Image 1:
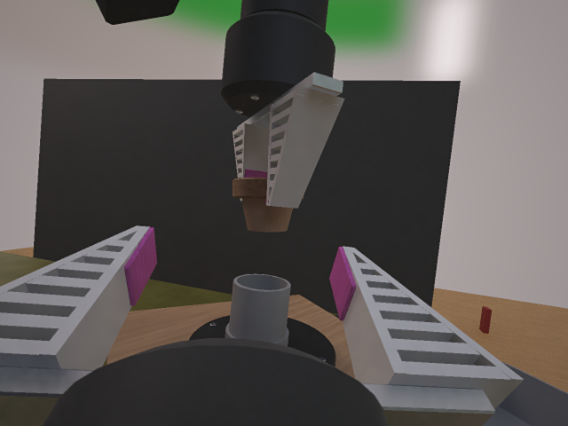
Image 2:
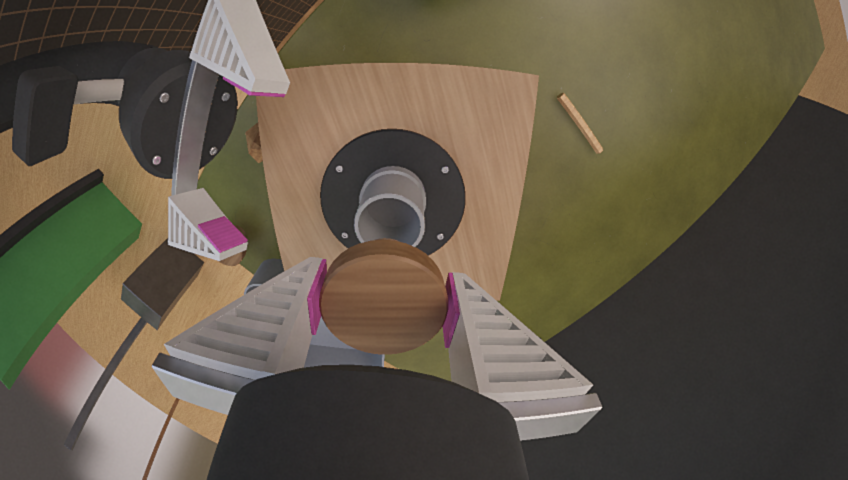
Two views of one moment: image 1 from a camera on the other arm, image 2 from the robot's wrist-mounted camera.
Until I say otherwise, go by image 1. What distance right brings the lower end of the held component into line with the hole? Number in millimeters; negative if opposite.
0.0
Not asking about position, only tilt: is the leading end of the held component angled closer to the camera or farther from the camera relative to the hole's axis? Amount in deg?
closer, 0.9°
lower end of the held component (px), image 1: [267, 229]
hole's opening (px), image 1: [262, 281]
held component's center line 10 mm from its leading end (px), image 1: [267, 214]
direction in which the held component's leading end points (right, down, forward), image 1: [-0.03, 1.00, 0.04]
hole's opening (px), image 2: [389, 226]
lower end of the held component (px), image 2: [385, 264]
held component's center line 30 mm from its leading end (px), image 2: [383, 308]
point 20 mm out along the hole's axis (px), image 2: [386, 246]
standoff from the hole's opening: 34.8 mm
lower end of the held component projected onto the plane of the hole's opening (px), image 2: [389, 227]
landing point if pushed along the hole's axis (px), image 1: [262, 281]
